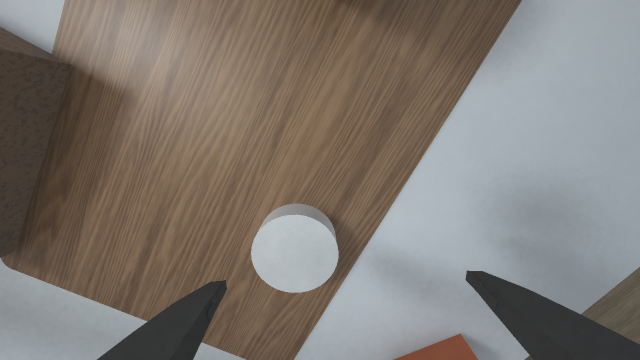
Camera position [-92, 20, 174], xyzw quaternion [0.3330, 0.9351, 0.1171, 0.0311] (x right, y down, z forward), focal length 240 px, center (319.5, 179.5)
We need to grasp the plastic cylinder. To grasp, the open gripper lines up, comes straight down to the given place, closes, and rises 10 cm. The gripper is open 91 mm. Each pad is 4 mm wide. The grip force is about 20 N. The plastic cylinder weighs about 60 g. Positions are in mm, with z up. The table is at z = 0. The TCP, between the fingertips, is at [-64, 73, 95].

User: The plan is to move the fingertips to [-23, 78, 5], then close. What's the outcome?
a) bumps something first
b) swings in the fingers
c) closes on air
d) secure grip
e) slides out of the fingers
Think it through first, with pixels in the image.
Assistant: Open fingertips: [234, 241] and [353, 237]
Their height above the table: 5 mm
Way in: clear.
The fingers overlap it by 17 mm from their tips.
Width at the pads: 61 mm
Once gripped, the pads press on it head-on.
Weight: about 60 g
Center of mass: [296, 247], 4 mm horizontally from the middle of where it's gripped
The pads can hold that.
Answer: d
